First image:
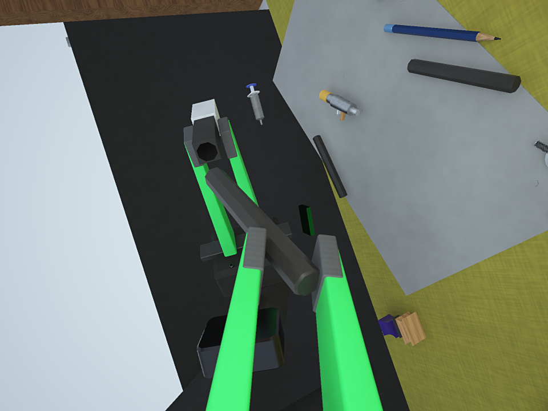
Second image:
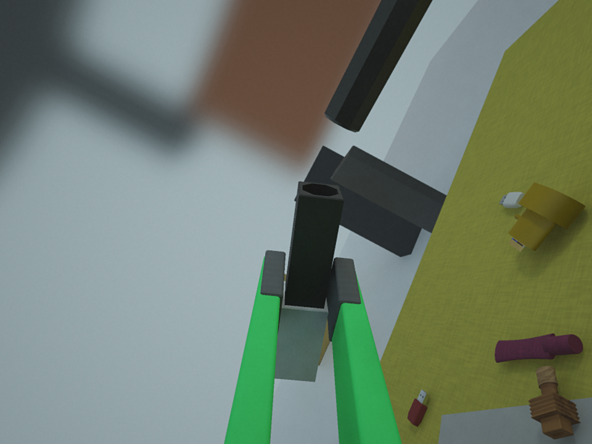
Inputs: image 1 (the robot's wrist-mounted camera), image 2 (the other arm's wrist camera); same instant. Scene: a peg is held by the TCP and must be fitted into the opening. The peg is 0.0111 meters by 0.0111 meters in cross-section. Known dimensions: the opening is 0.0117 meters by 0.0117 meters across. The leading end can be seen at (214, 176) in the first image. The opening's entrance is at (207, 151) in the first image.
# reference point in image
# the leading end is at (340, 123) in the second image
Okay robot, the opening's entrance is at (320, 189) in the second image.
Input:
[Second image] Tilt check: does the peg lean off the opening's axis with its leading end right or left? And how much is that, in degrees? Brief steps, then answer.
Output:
Leading end at (340, 123)
30 mm back along its center line: (397, 16)
If it were straight, that would be at (360, 4)
The difference has a component of 38.8 px right
At about 3.93 px/mm, that's 38.8 / 3.93 = 9.9 mm
Its rear end leans asin(9.9 / 30) = 19° that way, so its leading end points left
Answer: Left, 19 deg

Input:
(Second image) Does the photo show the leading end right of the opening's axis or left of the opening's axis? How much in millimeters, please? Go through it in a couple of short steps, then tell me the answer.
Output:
Leading end at (340, 123), opening at (320, 189)
Gap along the axis ≈ 22.3 mm
Pushed straight in, it lands at (328, 196)
Its miss has a component of 9.2 px right
Scale that way ≈ 3.12 px/mm
Offset = 9.2 / 3.12 = 2.9 mm
Answer: Right, 2.9 mm

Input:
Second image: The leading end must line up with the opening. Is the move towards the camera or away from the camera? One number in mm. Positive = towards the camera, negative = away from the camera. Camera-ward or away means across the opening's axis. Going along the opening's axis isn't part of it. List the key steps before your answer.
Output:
The second image: leading end at (340, 123), opening at (320, 189)
The first image: leading end at (214, 176), opening at (207, 151)
Let g be the gap along the axis, d the offset away from the second image's camera, and s the offset to the right in the second image
s ≈ 3.0 mm
In the second image it looks 19.6 mm out along the axis: 0.95 g + 0.31 d = 19.6
In the first image it looks 13.5 mm out along the axis: 0.41 g - 0.9 d - 0.15 s = 13.5
Solving: g = 22.4 mm, d = -5.3 mm
Answer: -5.3
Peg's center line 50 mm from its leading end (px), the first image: (253, 221)
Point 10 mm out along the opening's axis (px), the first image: (207, 159)
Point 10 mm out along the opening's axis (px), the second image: (324, 159)
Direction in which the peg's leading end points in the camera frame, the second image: [-0.44, 0.81, 0.40]
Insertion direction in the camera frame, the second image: [-0.12, 0.91, 0.40]
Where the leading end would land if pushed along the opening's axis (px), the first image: (213, 159)

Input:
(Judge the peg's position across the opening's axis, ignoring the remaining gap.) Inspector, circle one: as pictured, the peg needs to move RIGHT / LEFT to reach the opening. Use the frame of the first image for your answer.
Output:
Left
